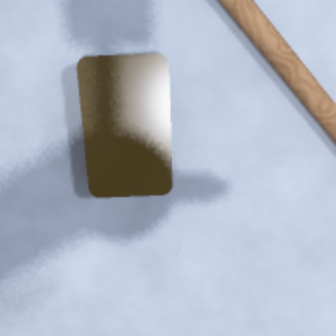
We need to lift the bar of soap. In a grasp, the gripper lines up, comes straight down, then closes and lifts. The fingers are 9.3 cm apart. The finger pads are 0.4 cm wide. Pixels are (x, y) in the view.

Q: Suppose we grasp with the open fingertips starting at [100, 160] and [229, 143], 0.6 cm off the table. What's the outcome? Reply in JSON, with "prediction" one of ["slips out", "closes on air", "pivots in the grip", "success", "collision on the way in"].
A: {"prediction": "collision on the way in"}
